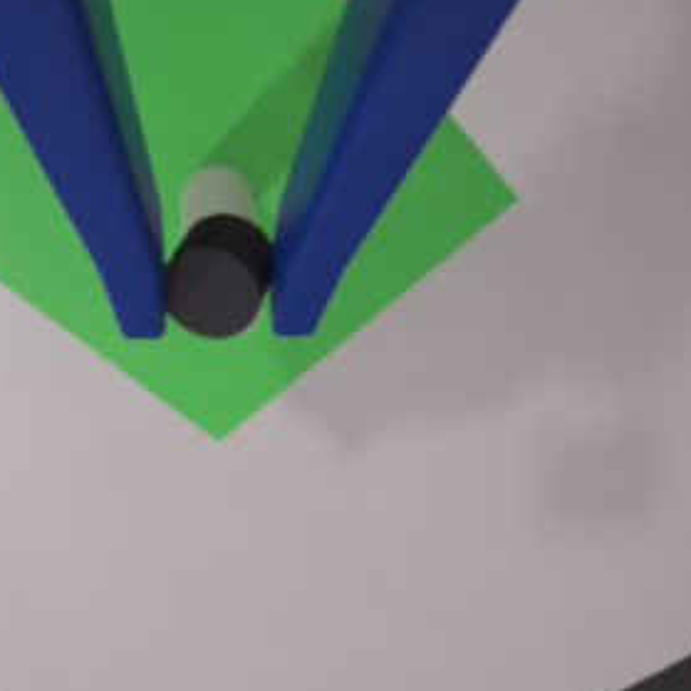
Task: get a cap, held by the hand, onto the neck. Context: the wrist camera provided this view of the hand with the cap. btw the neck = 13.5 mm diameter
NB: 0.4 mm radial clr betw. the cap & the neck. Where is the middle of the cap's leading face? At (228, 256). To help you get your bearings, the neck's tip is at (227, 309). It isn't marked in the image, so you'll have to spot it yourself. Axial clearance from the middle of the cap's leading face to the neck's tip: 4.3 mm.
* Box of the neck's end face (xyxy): [193, 279, 262, 338]
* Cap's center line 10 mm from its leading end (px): (214, 283)
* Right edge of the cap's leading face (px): (276, 258)
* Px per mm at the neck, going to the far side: 4.4
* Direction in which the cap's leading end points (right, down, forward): [0.26, -0.59, 0.76]
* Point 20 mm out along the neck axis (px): (233, 369)
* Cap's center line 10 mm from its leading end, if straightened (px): (231, 284)
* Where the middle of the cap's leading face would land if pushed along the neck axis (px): (227, 245)

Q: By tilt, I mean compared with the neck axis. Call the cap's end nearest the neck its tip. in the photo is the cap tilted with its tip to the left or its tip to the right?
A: right

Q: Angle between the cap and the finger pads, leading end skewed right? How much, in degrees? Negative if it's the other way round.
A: 17

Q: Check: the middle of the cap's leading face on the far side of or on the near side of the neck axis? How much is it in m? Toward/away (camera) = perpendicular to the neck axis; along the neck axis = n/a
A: 0.014 m to the near side

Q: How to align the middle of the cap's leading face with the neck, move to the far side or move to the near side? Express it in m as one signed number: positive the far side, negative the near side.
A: 0.014
